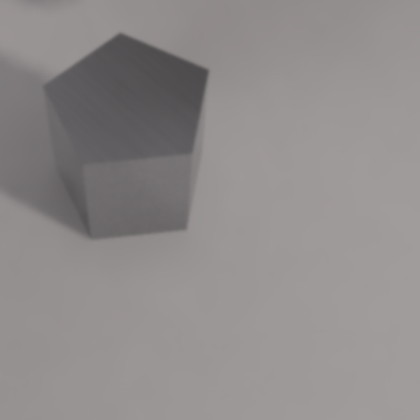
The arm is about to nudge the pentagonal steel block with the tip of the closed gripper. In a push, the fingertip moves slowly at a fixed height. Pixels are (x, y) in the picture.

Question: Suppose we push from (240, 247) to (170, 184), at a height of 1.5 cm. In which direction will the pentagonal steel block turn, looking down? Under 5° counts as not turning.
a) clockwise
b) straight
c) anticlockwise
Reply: b
